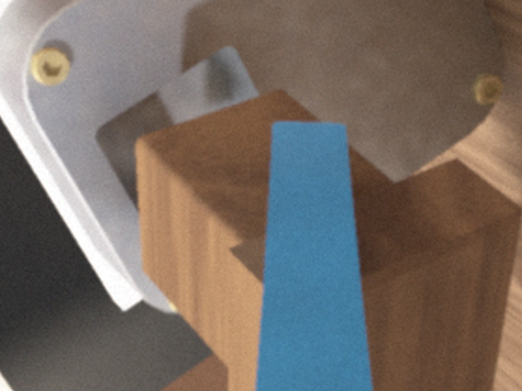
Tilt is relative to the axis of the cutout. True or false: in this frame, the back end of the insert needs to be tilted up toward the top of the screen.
True

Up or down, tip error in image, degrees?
Up 17.1°

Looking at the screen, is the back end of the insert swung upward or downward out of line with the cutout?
downward

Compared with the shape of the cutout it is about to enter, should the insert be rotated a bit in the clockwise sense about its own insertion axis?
No

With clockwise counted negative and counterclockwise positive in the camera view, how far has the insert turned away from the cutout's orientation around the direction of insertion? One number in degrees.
-18.1°

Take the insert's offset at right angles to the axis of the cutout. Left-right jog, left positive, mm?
-3 mm

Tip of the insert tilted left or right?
Left
